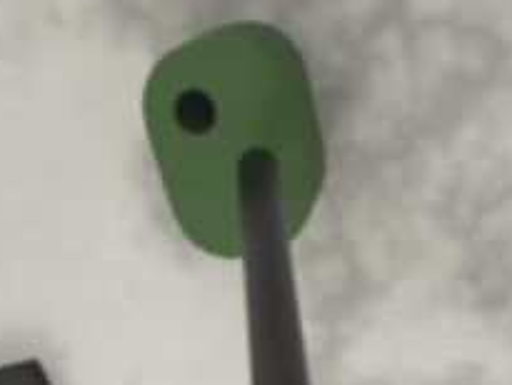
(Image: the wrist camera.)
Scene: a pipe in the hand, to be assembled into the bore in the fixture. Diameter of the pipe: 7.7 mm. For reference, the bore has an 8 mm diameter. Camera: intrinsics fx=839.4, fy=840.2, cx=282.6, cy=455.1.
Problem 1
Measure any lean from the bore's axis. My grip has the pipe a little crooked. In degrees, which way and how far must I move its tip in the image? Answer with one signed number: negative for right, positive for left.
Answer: -14°

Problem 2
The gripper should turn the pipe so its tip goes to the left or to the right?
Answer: So the tip goes to the right.

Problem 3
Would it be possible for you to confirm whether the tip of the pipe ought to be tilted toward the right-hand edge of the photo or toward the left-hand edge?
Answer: It ought to be tilted toward the right-hand edge.

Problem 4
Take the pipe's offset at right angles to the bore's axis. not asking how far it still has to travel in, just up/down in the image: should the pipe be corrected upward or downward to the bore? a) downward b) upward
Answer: b

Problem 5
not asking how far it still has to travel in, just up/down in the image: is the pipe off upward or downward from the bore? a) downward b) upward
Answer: a

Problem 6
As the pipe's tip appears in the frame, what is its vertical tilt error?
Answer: Tip tilted up

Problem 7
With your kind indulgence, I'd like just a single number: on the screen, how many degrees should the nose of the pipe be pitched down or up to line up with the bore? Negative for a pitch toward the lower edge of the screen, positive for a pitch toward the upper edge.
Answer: -9°

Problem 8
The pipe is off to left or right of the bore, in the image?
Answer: Right

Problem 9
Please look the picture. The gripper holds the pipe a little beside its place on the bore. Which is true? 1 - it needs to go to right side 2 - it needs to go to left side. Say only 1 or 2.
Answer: 2
